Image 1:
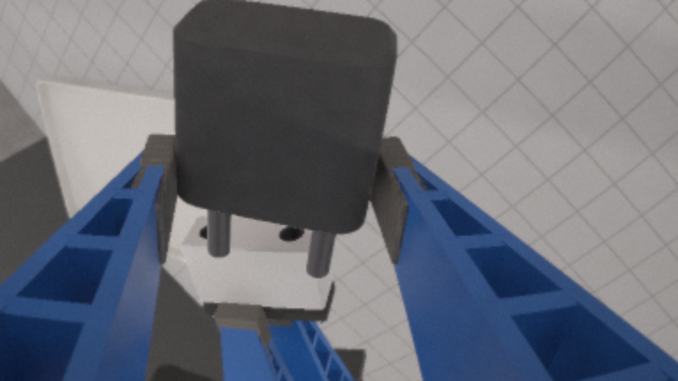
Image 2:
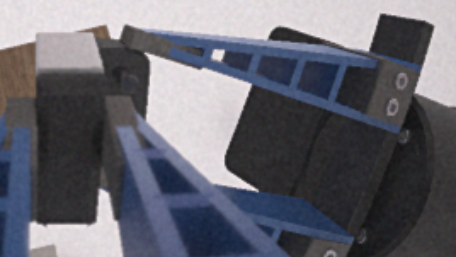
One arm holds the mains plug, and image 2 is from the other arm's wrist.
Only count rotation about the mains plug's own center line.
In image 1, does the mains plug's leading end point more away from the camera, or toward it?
away
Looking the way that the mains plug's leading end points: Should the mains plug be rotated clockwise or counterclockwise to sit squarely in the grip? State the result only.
counterclockwise
